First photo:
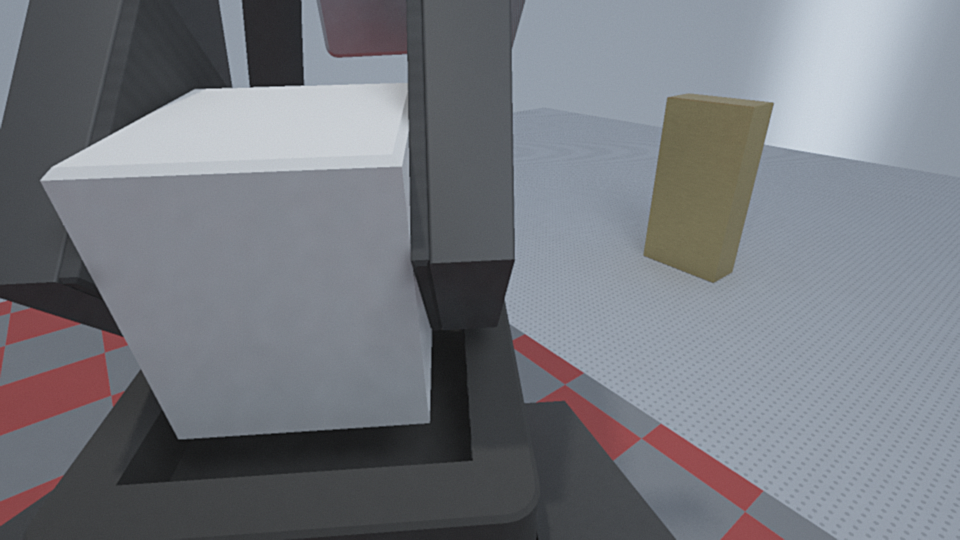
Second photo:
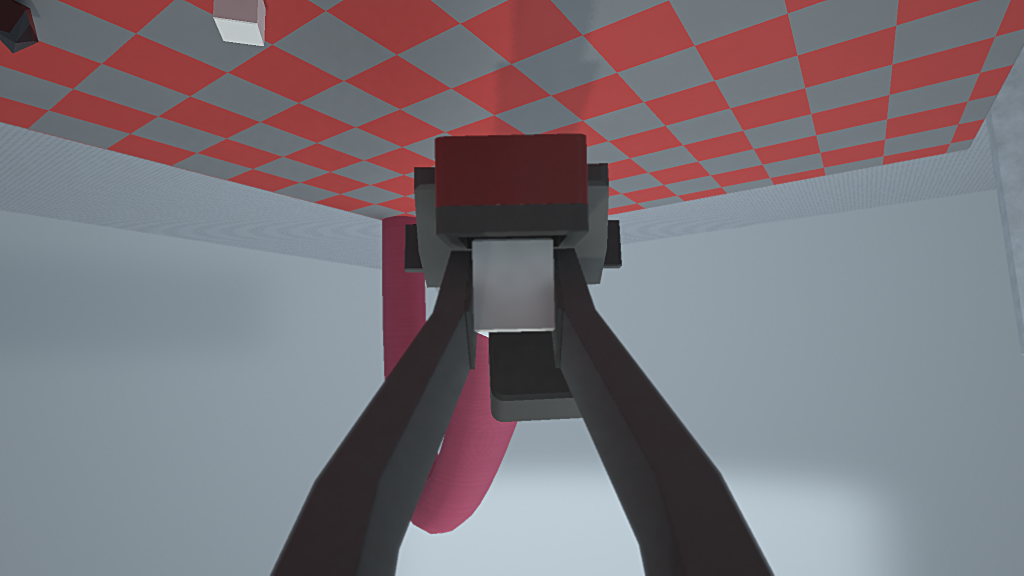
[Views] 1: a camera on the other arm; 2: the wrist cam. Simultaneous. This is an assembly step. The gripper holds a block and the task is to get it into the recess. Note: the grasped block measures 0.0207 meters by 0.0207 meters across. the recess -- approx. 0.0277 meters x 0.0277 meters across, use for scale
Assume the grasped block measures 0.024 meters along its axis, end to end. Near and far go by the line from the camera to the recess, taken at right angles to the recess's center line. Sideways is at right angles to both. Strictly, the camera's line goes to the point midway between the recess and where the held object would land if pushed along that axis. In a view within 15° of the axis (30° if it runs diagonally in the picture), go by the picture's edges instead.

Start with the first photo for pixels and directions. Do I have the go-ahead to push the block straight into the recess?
Yes. It's lined up and straight, so guide it straight in.
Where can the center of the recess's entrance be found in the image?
(330, 353)
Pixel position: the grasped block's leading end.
(330, 351)
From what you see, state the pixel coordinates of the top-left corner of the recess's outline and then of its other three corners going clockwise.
(239, 283), (460, 272), (472, 460), (115, 485)
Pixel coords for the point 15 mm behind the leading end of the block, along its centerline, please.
(298, 220)
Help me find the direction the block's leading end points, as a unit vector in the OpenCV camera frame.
[0.02, 0.84, 0.54]
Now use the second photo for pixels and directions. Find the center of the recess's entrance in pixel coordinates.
(512, 242)
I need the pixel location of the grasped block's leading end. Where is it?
(512, 243)
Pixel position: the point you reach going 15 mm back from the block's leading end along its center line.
(513, 297)
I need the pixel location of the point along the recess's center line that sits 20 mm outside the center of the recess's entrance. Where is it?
(514, 314)
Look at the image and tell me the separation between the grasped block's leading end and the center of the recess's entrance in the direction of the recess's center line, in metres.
0.0001 m
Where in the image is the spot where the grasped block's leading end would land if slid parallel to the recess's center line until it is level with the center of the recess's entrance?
(512, 242)
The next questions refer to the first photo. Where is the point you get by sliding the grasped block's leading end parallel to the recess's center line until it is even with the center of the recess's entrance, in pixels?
(330, 353)
